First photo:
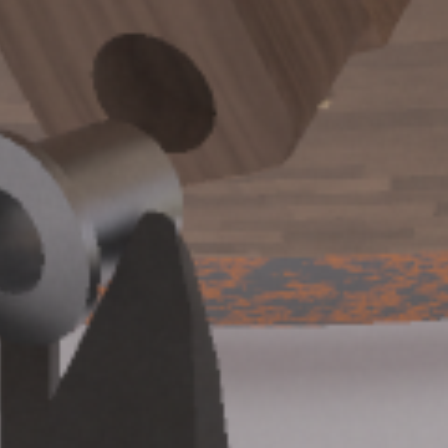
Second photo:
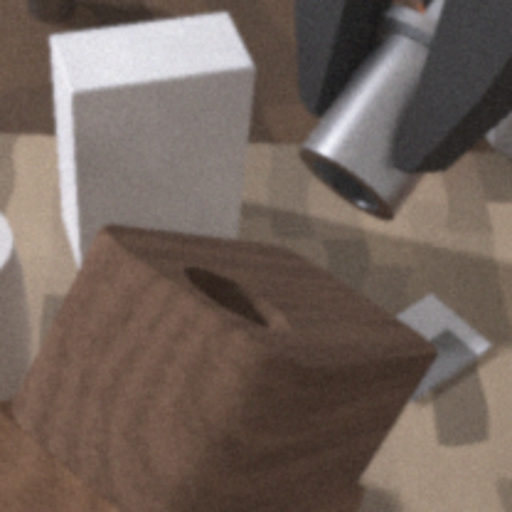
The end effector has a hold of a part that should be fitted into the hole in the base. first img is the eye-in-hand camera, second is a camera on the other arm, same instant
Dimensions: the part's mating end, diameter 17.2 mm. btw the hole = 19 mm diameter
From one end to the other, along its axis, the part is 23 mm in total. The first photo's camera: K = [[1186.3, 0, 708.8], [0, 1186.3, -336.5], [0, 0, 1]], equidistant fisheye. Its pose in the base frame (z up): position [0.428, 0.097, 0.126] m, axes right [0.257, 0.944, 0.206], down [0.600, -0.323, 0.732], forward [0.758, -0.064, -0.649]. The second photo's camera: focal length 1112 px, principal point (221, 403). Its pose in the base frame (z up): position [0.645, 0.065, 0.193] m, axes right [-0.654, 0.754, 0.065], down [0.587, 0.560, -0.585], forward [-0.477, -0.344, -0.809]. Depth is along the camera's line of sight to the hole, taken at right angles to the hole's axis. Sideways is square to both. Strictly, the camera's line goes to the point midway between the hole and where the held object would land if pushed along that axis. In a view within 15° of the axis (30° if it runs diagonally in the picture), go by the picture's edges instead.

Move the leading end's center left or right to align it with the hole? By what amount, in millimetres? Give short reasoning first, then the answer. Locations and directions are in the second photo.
Leading end at (345, 185), hole at (237, 298)
Gap along the axis ≈ 23.7 mm
Pushed straight in, it lands at (268, 322)
Its miss has a component of 38.4 px right
Scale that way ≈ 6.42 px/mm
Offset = 38.4 / 6.42 = 6.0 mm
Answer: Left, 6.0 mm
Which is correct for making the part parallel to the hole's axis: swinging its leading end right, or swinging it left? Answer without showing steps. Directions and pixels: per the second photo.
Right
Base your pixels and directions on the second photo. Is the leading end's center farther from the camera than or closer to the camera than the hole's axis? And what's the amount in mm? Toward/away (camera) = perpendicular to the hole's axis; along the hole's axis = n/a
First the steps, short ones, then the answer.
The second photo: leading end at (345, 185), hole at (237, 298)
The first photo: leading end at (123, 190), hole at (152, 95)
Let g be the gap along the axis, d the offset away from the second photo's camera, and s the offset to the right in the second photo
s ≈ 6.0 mm
In the second photo it looks 22.2 mm out along the axis: 0.97 g + 0.23 d = 22.2
In the first photo it looks 4.5 mm across the axis (right is positive): -1.0 d + 0.1 s = 4.5
Solving: g = 23.8 mm, d = -3.9 mm
Answer: Closer, 3.9 mm
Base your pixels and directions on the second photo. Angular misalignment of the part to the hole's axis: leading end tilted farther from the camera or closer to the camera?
Closer
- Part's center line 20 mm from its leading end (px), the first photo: (17, 233)
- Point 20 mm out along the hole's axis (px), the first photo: (88, 172)
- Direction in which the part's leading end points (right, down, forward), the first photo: [0.13, 0.14, 0.98]
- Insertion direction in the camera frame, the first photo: [0.01, -0.17, 0.98]
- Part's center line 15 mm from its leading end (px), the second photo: (405, 102)
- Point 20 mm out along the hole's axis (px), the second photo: (300, 185)
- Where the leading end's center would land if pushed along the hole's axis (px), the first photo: (197, 94)
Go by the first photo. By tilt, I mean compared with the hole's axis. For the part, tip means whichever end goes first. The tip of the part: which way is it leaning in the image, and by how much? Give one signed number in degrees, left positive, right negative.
-18°
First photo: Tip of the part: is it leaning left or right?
Right.
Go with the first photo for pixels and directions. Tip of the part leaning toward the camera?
No
